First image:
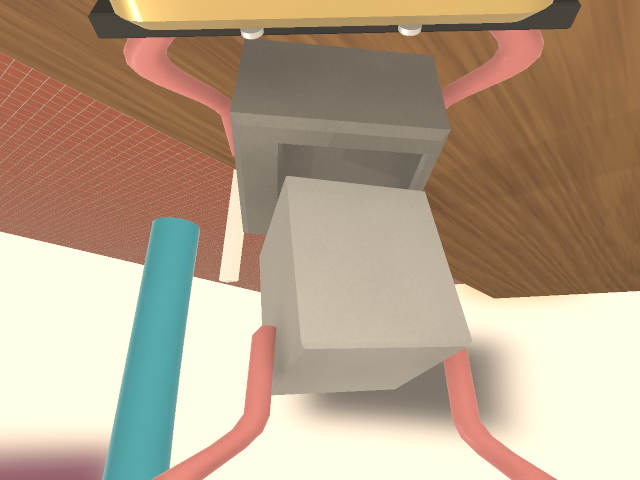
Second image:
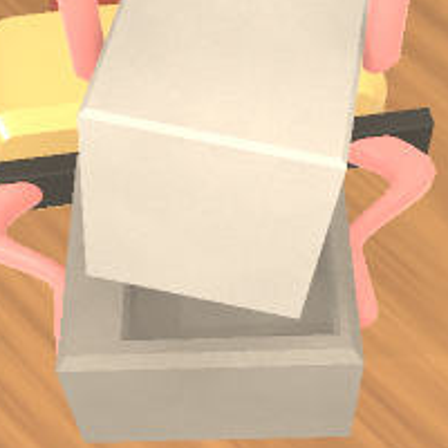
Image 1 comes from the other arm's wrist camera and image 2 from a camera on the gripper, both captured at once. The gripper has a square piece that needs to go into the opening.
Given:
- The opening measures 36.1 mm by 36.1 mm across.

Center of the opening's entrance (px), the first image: (343, 197)
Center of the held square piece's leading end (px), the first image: (335, 223)
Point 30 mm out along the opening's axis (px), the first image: (346, 290)
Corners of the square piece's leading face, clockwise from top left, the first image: (288, 175), (419, 190), (368, 258), (262, 252)
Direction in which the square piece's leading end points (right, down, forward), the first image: [-0.11, -0.84, 0.53]
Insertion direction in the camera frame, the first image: [0.01, -0.83, 0.55]
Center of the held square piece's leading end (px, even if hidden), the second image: (212, 214)
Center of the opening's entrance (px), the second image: (228, 247)
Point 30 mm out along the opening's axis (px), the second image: (222, 139)
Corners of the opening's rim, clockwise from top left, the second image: (135, 175), (319, 168), (334, 329), (127, 335)
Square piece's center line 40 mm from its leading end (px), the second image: (235, 47)
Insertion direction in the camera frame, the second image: [0.05, 0.57, 0.82]
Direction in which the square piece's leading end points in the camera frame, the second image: [-0.07, 0.56, 0.82]
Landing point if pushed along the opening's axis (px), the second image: (214, 246)
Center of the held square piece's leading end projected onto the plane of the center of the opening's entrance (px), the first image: (334, 196)

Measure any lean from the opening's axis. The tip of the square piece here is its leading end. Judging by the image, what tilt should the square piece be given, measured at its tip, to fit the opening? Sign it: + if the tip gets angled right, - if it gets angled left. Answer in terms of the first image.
7°

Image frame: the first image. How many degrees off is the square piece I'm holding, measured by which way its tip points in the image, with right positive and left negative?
-7°

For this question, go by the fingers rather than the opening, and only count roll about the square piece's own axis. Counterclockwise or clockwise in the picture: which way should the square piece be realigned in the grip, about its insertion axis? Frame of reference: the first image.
counterclockwise

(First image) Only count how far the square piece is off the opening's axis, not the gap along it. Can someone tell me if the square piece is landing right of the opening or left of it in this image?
It's landing left of it.

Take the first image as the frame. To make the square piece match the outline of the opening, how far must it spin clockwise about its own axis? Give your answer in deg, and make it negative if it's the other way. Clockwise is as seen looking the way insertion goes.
-11

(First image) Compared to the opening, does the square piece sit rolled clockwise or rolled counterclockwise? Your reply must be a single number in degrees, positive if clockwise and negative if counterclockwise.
11

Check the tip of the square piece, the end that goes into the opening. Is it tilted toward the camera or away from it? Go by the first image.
Toward the camera

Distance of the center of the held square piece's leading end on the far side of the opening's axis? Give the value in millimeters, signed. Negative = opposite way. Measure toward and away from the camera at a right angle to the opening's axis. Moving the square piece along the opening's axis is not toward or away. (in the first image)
-0.6
